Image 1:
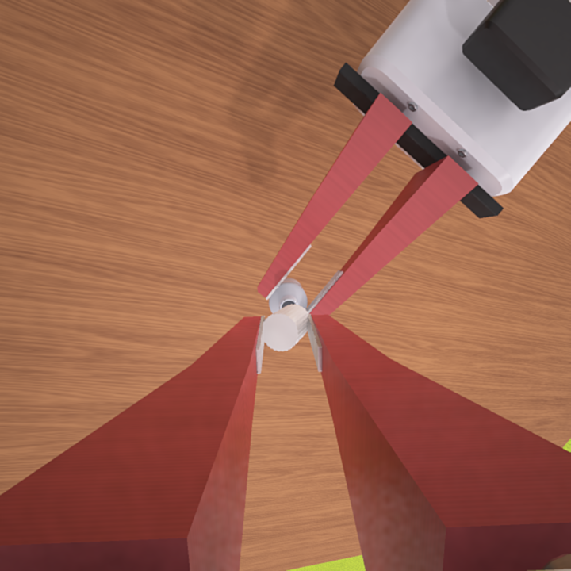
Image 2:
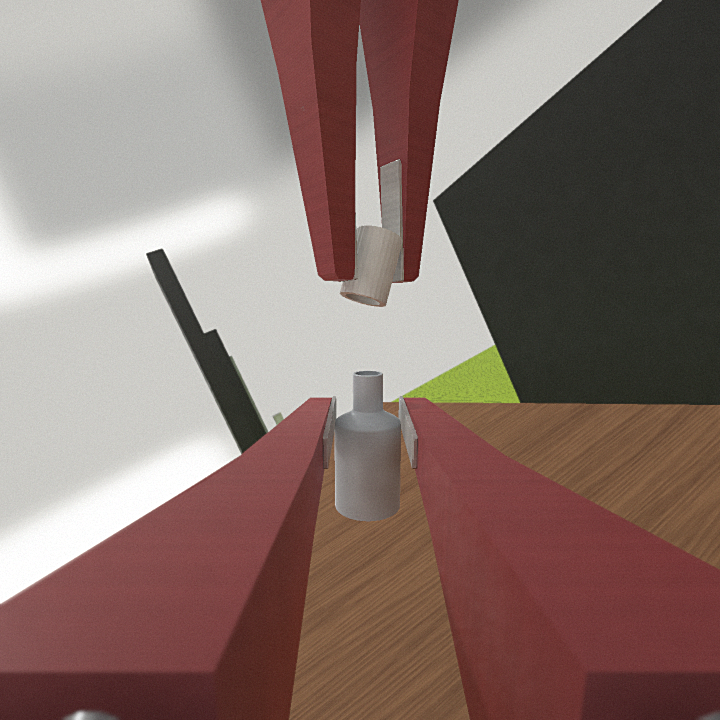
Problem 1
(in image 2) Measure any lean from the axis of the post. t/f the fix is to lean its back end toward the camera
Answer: true
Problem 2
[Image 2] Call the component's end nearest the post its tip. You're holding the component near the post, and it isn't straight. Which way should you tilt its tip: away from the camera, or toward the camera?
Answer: away
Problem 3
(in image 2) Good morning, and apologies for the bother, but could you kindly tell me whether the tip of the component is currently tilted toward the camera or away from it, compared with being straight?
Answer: Toward
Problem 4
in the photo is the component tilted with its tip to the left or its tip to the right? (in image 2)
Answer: left
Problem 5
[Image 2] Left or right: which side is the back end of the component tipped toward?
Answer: Right
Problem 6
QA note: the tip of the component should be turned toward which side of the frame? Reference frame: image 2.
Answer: Right
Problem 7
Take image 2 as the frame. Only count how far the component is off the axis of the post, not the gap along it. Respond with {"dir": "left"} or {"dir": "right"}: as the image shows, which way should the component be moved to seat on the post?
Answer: {"dir": "right"}
